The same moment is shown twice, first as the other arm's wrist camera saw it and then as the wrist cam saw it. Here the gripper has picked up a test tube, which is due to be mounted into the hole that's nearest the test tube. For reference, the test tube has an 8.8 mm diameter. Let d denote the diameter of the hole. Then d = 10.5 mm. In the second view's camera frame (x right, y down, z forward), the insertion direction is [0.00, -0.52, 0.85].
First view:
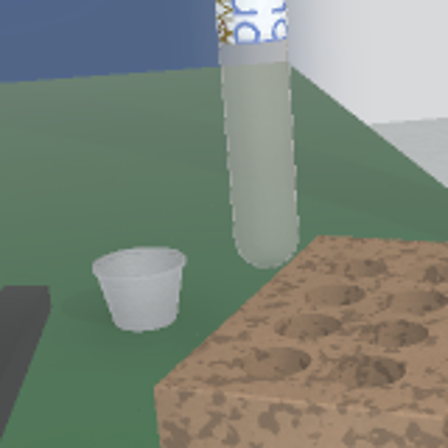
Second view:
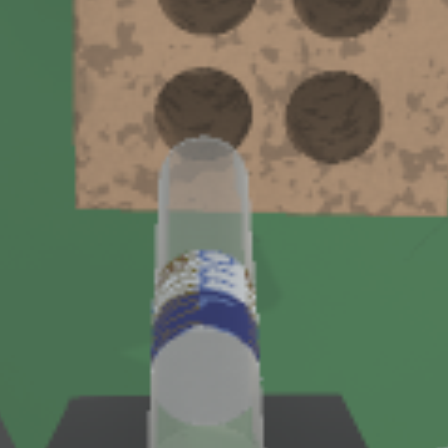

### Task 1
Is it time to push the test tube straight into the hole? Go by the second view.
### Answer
Yes. It's lined up and straight, so guide it straight in.
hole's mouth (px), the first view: [275, 361]
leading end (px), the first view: [268, 266]
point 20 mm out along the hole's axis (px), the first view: [266, 228]
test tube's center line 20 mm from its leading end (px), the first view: [258, 121]
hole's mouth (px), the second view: [203, 114]
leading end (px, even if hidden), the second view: [203, 165]
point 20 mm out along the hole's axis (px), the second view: [204, 186]
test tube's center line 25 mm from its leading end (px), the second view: [204, 270]
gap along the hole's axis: 14.5 mm
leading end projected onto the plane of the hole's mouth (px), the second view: [202, 114]
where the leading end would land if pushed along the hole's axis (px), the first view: [274, 361]
